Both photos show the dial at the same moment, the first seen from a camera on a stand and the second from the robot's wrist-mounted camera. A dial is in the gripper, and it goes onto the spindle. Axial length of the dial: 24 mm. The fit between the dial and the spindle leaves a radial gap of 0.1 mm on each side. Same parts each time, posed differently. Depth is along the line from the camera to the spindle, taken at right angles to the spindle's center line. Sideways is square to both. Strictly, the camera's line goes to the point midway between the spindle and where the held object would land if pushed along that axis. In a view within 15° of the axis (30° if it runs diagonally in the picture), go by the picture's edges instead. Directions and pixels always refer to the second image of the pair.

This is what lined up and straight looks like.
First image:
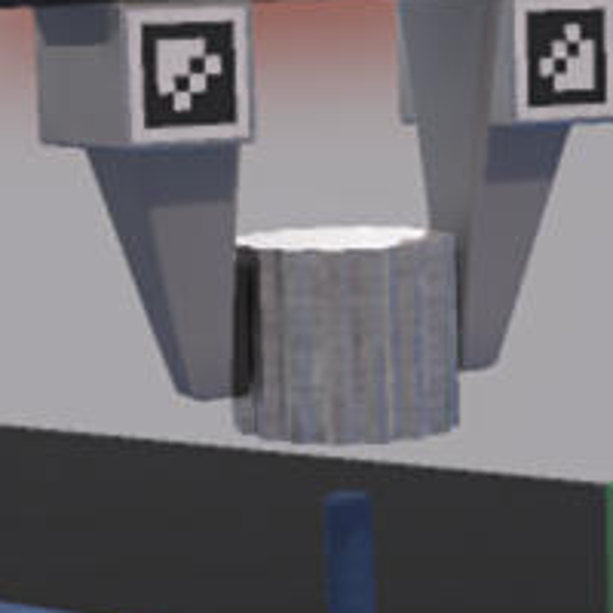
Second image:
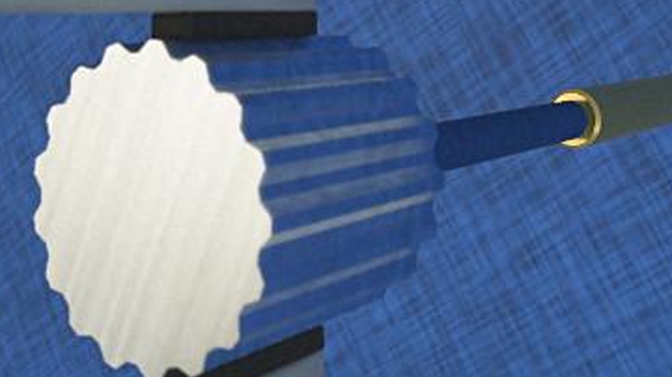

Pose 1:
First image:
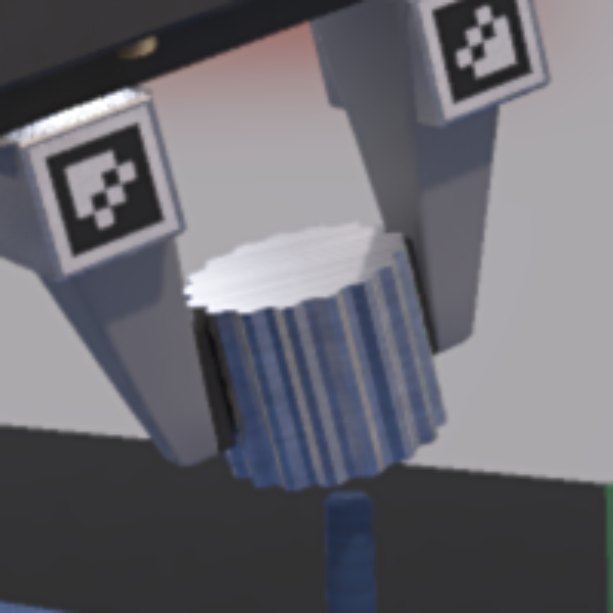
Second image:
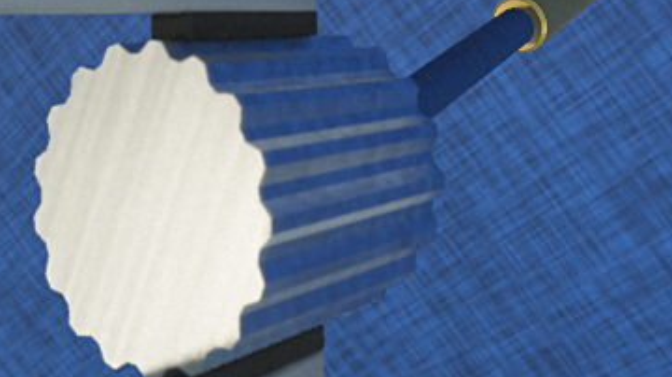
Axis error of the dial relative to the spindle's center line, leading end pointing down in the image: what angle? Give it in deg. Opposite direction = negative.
+17
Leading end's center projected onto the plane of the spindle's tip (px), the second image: [368, 142]
